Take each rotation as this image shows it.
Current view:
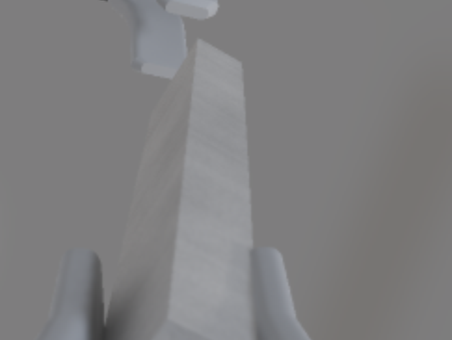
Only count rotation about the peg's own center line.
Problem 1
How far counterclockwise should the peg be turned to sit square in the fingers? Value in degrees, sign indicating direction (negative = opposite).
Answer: 30
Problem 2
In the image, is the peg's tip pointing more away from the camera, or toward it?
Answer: Away
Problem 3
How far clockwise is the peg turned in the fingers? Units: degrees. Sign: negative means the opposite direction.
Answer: 30
